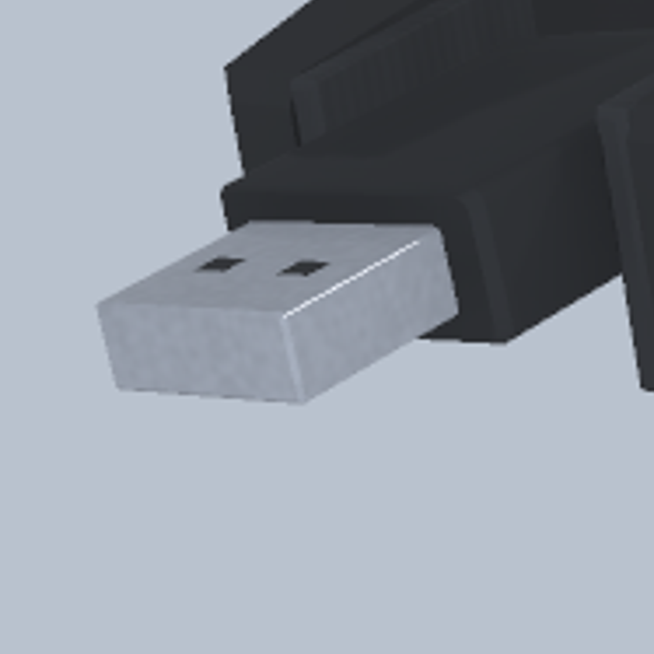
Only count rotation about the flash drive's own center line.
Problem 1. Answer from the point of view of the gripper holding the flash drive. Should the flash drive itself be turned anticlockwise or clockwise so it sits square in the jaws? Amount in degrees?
4.8° anticlockwise

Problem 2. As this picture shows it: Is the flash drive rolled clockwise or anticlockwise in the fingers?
Anticlockwise
